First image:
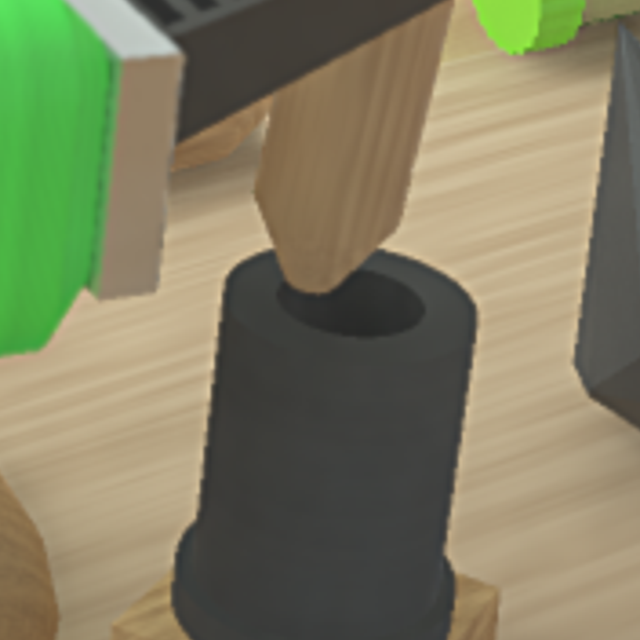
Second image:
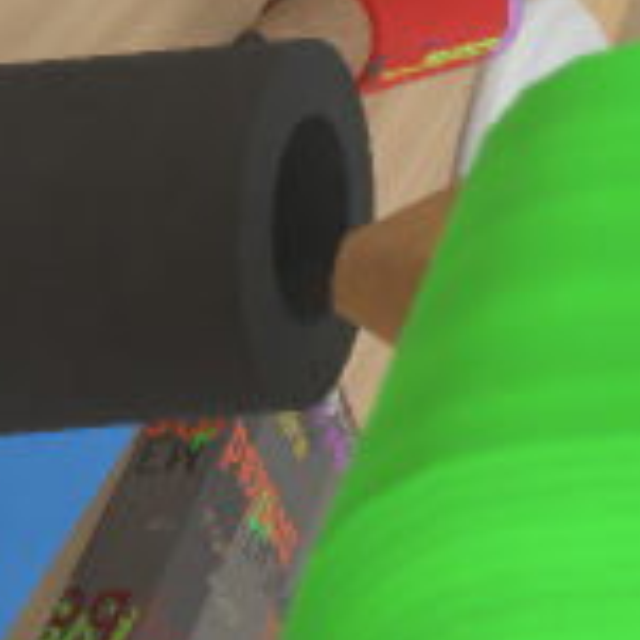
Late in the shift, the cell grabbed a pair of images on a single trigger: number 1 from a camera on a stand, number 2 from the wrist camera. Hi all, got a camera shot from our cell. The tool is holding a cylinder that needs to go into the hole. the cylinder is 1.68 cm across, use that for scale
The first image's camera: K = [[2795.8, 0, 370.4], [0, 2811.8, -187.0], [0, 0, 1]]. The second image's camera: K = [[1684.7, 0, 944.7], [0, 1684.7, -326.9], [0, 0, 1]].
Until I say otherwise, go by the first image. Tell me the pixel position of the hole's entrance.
(351, 301)

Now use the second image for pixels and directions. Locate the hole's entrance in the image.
(313, 218)

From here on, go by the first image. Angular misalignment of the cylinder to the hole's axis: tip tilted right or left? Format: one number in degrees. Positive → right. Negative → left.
-5

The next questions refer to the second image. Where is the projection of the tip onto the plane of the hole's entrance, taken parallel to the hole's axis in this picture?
(289, 278)

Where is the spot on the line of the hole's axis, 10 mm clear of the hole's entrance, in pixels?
(433, 207)

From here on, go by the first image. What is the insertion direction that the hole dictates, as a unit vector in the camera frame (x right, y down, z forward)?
[-0.12, 0.95, 0.29]

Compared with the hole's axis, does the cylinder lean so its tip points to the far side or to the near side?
Far side

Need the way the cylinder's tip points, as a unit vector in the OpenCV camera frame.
[-0.20, 0.89, 0.40]

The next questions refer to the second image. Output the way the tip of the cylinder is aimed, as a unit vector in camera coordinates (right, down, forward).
[-1.00, -0.05, -0.06]

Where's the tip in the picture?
(343, 273)

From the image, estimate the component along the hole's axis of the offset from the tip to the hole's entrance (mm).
4.3

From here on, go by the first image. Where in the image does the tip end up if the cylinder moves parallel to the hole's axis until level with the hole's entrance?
(306, 312)

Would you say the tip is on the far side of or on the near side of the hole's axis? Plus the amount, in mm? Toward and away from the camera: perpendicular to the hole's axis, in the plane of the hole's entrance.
4.2 mm to the near side

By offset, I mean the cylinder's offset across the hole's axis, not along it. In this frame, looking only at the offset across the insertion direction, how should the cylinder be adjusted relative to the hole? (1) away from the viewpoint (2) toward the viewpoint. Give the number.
1

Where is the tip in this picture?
(310, 278)

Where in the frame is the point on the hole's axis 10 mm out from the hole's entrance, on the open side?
(361, 221)

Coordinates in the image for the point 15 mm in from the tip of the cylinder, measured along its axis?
(336, 164)

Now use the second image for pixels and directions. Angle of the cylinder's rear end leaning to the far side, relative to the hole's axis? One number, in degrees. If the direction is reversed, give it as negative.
5
